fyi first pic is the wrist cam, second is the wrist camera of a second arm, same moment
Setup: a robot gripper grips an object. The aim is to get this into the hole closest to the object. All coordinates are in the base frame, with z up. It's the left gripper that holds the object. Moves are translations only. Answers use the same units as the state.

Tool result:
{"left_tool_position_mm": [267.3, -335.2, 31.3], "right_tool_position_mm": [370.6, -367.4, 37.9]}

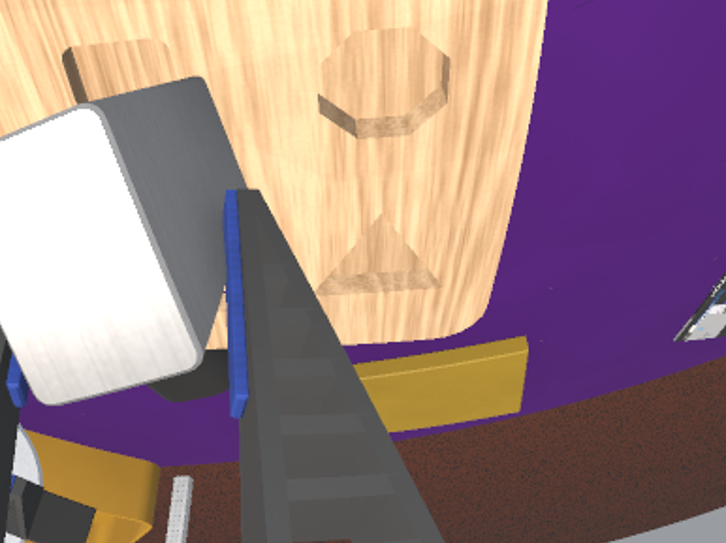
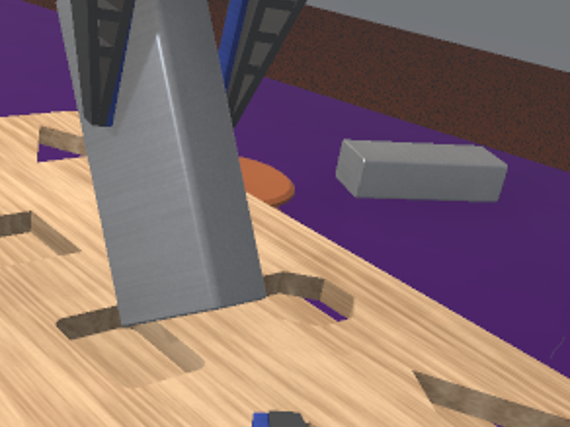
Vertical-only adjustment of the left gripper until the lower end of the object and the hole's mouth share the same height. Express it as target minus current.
[0.0, 0.0, -7.8]
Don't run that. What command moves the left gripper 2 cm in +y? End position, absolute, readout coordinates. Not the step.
[267.3, -315.2, 31.3]
